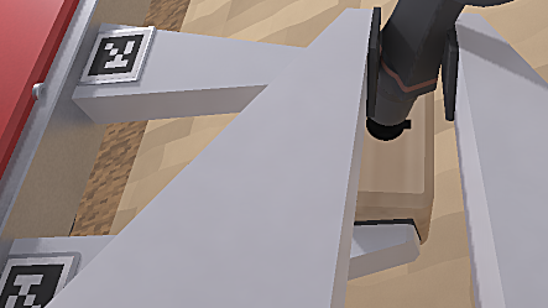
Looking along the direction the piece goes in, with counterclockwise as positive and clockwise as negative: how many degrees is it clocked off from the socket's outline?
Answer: 30.5°
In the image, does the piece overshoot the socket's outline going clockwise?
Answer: No.
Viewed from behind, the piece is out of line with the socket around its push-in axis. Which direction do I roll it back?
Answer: Clockwise
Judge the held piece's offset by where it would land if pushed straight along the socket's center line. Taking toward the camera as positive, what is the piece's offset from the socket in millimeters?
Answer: 14.4 mm
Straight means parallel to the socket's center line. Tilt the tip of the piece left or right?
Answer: Right
